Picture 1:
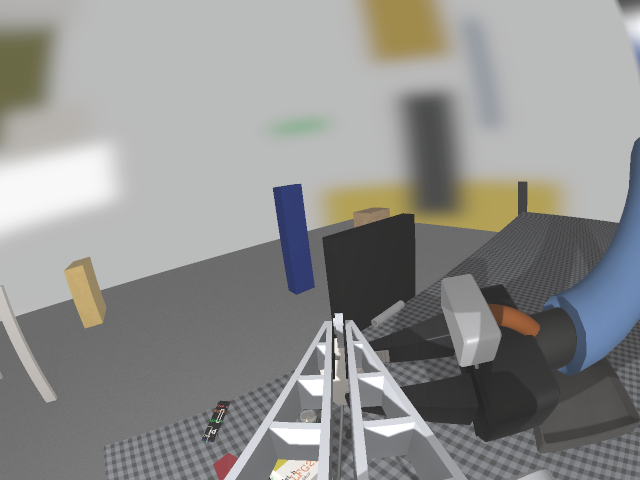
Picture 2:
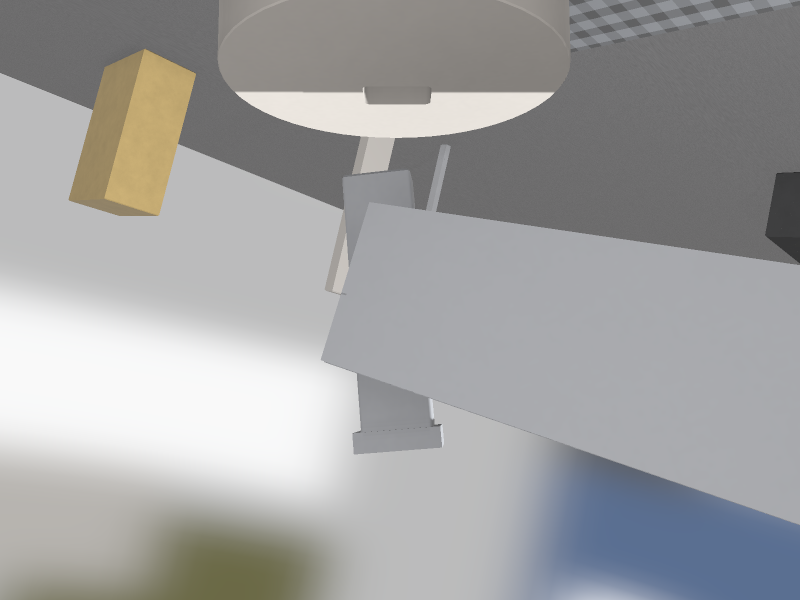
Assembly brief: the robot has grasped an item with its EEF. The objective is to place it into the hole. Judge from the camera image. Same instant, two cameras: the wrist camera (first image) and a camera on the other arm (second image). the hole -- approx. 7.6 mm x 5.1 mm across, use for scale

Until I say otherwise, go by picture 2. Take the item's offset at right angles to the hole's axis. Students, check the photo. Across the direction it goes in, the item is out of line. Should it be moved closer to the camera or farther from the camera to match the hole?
Farther
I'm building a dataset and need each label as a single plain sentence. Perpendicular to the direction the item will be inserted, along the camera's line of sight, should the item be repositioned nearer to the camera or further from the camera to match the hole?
It should be repositioned further from the camera.
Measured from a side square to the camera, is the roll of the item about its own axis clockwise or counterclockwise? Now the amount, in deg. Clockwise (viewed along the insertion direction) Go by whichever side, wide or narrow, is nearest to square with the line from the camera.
6.2° counterclockwise
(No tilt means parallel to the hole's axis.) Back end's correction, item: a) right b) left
b
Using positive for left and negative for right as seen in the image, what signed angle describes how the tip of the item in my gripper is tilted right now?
4.8°
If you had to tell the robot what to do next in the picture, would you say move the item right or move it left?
I'd say move it right.
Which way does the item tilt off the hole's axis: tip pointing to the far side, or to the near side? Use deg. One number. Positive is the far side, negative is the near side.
2.6
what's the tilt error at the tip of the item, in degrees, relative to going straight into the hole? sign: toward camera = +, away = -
-2.6°
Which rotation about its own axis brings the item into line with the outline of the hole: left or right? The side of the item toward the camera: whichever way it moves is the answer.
right
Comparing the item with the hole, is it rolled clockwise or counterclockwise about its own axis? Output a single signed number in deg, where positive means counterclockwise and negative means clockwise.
5.6
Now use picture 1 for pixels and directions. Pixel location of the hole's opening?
(336, 355)
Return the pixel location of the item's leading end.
(340, 344)
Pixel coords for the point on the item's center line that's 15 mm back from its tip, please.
(339, 331)
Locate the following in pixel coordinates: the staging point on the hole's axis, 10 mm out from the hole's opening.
(335, 346)
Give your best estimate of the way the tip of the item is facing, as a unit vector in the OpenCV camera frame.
[0.10, 0.84, 0.53]
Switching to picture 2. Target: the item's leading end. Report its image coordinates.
(378, 177)
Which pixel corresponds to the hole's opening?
(397, 95)
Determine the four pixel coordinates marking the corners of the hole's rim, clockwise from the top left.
(362, 86), (432, 86), (430, 104), (364, 104)
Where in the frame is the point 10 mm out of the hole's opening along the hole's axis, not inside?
(397, 183)
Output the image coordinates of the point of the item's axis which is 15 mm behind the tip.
(389, 319)
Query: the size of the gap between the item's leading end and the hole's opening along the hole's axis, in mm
10
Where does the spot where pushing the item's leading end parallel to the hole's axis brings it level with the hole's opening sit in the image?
(378, 82)
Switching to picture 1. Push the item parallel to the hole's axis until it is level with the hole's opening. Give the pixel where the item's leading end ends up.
(342, 353)
